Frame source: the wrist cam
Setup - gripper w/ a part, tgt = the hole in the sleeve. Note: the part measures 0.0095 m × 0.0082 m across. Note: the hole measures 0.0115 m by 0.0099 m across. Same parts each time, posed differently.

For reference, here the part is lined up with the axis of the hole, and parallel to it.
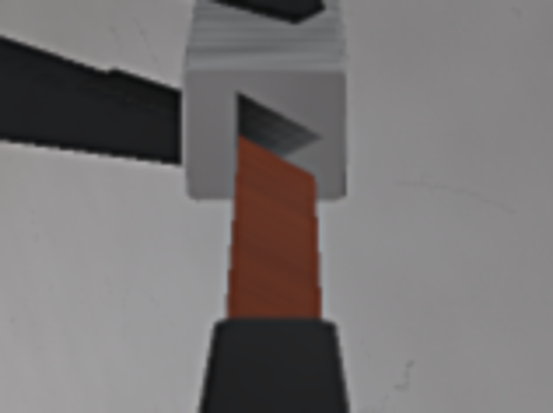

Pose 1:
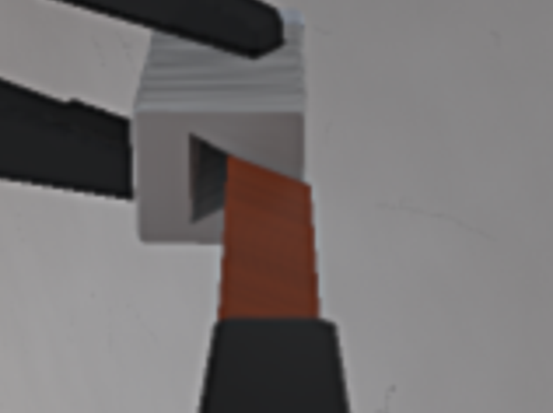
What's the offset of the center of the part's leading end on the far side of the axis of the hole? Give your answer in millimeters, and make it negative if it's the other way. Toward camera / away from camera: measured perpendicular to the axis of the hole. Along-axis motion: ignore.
0.1

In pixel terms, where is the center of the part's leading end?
(260, 190)

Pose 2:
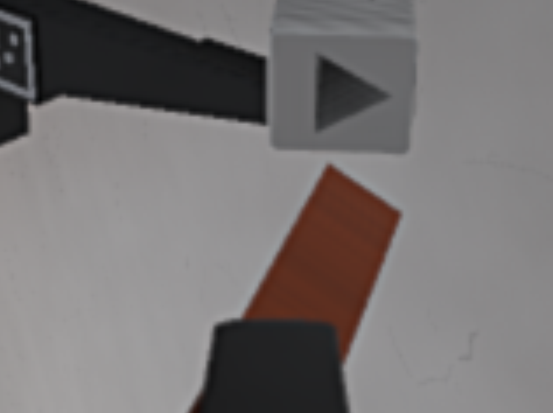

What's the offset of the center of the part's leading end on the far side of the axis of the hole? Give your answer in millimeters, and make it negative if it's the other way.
-0.3

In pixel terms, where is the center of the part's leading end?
(352, 205)

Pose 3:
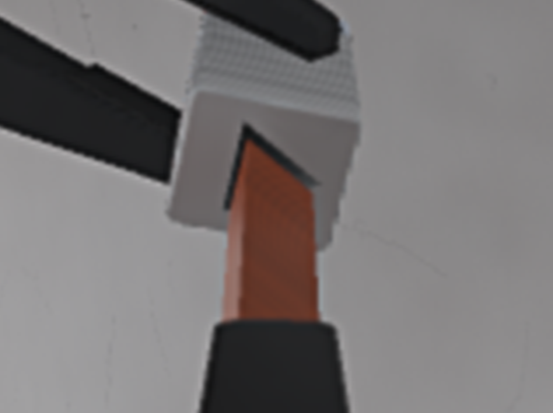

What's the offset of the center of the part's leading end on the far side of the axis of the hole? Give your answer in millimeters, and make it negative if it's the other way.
-0.1

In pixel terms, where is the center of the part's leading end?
(263, 182)

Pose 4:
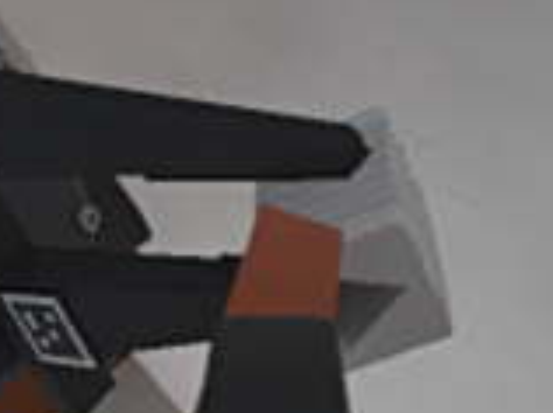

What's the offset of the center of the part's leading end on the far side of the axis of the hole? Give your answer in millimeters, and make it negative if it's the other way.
-11.0

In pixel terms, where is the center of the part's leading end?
(294, 238)

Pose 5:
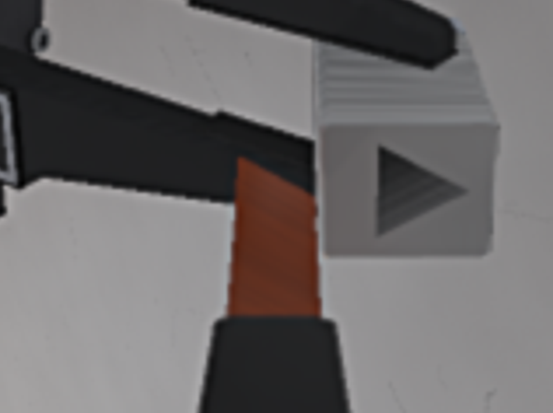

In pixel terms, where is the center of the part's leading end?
(264, 195)

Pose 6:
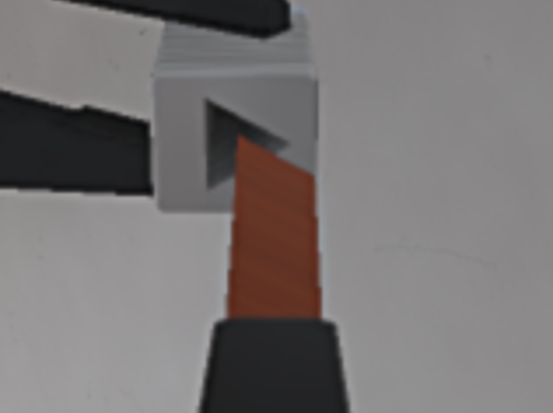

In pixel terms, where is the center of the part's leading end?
(264, 174)

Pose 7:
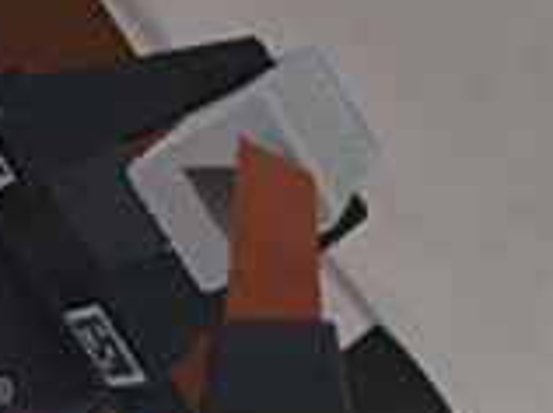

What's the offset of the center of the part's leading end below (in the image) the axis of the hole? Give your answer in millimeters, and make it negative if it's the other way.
-3.9

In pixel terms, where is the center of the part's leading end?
(264, 174)
